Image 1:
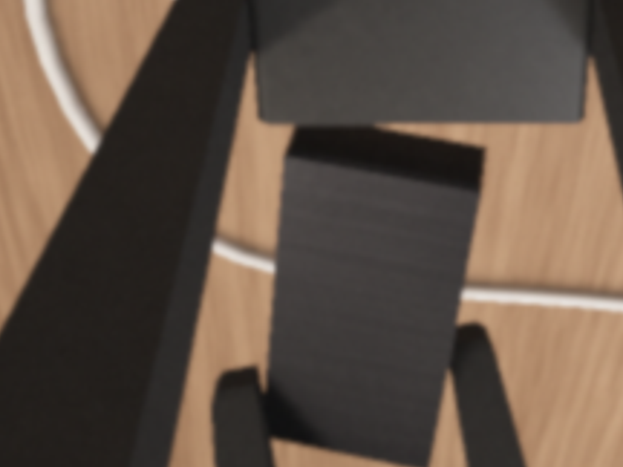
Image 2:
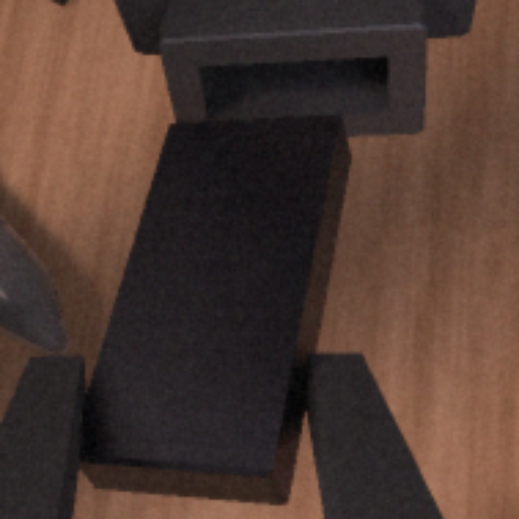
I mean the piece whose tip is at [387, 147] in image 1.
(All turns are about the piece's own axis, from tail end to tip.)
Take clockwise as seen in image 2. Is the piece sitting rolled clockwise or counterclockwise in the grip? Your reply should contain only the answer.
Counterclockwise
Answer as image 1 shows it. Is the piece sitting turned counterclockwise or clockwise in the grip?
Clockwise
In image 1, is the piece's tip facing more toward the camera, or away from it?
Toward
